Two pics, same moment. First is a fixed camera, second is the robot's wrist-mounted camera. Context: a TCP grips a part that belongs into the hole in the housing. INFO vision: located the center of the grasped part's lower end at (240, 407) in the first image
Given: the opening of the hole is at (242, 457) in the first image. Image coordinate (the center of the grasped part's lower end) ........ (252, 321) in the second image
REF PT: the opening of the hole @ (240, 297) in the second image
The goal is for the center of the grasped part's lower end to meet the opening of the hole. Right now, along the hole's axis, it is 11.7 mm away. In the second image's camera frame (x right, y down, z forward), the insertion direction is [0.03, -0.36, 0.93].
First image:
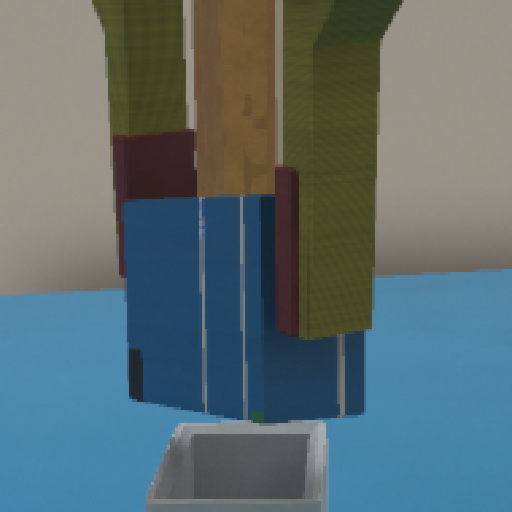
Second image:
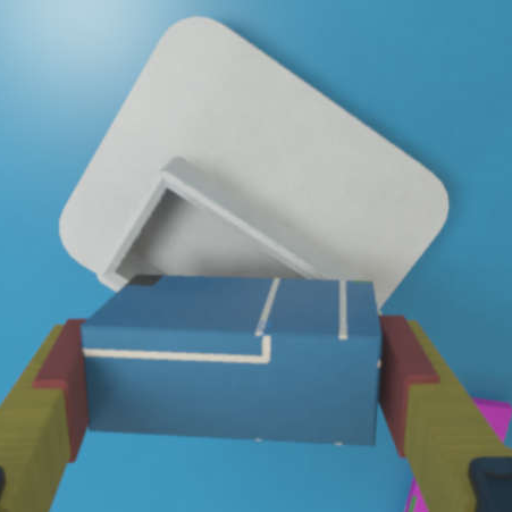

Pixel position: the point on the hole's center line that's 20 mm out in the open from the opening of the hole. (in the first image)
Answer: (240, 363)
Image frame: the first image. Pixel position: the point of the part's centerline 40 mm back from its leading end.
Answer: (236, 208)
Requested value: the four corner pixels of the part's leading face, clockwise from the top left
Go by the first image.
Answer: (132, 399), (218, 392), (361, 415), (265, 424)
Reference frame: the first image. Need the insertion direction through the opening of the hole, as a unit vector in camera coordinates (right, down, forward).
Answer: [0.04, 0.95, 0.30]
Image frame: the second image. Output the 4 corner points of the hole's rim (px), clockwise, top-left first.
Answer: (165, 188), (366, 319), (307, 395), (112, 274)
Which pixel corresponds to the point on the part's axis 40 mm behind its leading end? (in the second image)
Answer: (229, 382)
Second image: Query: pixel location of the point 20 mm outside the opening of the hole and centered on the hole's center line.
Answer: (236, 323)
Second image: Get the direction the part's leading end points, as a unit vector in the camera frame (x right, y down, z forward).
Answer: [0.11, -0.32, 0.94]
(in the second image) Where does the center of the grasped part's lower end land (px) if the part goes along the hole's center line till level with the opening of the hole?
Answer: (254, 306)
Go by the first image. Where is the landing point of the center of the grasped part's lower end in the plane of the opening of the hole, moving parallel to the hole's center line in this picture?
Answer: (241, 462)
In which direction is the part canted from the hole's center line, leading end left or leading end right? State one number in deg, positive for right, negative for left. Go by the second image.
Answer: 5
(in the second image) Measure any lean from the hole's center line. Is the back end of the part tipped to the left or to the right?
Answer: left
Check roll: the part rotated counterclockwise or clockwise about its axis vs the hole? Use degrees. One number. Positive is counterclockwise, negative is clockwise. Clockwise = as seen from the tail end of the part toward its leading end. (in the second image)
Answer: 34
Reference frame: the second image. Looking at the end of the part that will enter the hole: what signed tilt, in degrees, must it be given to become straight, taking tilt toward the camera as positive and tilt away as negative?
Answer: 2°
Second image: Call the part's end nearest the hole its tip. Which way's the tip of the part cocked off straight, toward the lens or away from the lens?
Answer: Away
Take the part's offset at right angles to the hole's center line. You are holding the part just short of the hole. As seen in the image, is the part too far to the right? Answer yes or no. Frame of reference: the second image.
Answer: Yes
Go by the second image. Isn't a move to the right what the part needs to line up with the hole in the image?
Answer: No
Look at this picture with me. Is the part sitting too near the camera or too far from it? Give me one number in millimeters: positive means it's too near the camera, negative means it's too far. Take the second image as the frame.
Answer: -2 mm
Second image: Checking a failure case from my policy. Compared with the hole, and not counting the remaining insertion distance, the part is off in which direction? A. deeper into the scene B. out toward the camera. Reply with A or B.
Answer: A
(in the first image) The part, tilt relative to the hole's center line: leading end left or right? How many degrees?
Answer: 0°
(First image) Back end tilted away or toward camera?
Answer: away
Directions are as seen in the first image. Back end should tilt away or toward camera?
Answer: toward
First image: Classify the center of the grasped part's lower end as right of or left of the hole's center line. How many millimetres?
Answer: 0 mm
